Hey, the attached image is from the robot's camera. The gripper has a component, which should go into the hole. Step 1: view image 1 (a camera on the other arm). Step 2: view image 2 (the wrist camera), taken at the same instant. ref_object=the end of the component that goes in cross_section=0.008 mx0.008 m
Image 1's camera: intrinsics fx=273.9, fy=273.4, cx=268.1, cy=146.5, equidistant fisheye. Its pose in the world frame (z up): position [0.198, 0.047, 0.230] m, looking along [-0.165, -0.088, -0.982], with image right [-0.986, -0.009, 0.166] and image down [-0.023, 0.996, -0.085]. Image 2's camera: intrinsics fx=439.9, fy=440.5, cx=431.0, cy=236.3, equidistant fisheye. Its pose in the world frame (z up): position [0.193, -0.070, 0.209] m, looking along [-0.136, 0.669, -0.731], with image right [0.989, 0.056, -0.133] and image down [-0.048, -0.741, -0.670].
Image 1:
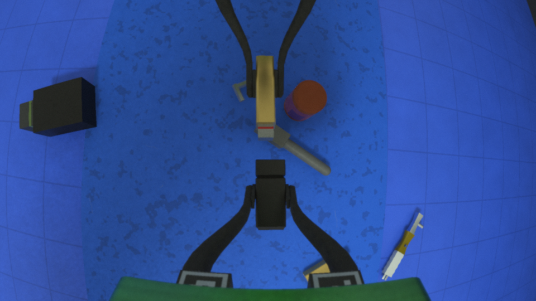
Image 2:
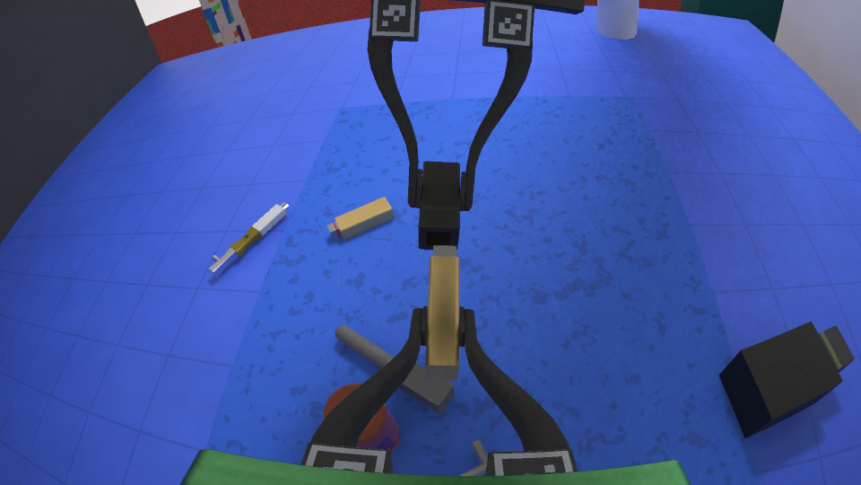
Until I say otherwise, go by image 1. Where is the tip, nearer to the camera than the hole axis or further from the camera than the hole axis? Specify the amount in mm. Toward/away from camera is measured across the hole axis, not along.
nearer, 7.2 mm
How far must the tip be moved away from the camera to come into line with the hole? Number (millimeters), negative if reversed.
7.2
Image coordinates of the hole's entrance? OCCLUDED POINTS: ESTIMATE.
(270, 161)
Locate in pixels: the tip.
(265, 139)
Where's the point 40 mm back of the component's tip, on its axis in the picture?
(264, 69)
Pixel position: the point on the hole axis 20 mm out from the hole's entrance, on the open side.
(269, 125)
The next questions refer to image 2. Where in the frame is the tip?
(444, 251)
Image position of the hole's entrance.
(438, 239)
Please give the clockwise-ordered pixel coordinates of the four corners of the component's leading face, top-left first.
(433, 245), (456, 245), (455, 258), (433, 257)
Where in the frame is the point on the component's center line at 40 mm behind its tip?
(442, 359)
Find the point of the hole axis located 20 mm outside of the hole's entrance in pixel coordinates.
(436, 284)
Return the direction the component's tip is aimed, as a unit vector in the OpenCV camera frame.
[0.03, -0.81, 0.59]
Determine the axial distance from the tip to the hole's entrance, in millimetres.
10.6 mm
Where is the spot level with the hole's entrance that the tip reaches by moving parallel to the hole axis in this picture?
(445, 228)
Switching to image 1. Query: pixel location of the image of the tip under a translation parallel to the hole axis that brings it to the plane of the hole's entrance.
(265, 159)
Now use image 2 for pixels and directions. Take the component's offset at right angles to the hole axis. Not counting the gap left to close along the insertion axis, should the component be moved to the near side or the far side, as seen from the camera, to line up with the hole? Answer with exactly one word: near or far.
far
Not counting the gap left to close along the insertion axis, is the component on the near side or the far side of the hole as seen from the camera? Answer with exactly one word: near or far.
near
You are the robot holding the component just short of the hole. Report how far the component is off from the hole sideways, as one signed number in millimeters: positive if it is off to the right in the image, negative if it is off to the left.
+2.4 mm
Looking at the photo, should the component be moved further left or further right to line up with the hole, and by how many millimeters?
Further left, 2.4 mm
